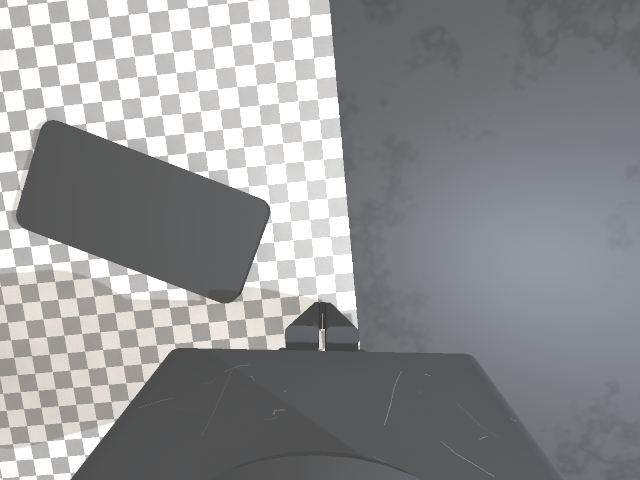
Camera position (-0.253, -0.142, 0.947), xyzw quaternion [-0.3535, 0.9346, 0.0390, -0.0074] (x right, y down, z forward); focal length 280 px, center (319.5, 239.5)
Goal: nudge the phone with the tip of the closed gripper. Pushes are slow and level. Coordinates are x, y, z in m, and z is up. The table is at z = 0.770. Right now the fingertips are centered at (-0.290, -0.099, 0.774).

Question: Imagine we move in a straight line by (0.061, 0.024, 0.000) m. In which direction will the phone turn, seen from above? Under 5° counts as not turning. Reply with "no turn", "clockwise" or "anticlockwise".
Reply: no turn
